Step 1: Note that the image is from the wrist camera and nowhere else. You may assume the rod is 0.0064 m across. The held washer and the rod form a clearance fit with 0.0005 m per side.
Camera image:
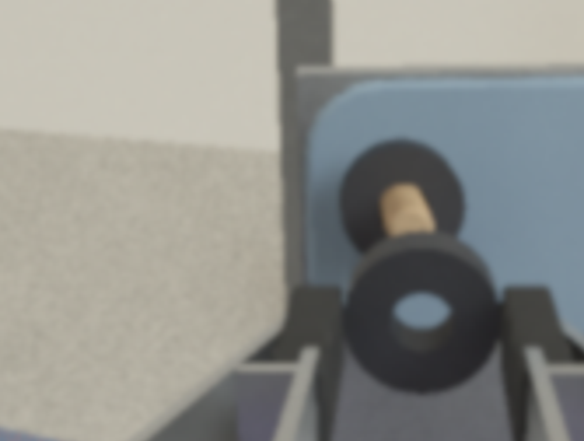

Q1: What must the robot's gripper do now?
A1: Tilt the held washer's back end 7° right, pivoting on its leading end. Shift the held washer 0.17 cm right and 0.48 cm closer to the camera. Then guide it straight on.
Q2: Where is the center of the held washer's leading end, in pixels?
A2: [422, 300]
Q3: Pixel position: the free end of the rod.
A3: [411, 231]
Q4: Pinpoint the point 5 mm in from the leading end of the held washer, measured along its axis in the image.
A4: [422, 316]
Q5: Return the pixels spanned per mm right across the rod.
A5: 7.2
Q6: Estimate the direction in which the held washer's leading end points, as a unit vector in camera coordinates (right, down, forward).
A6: [0.00, -0.29, 0.96]
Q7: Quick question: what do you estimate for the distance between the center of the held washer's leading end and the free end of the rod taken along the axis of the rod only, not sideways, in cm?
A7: 1.49
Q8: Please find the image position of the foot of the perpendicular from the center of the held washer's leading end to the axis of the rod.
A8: [423, 262]
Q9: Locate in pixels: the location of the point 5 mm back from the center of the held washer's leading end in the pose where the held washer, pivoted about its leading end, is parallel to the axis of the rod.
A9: [426, 314]
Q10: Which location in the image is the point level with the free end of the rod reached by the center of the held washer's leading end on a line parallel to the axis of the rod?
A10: [410, 266]
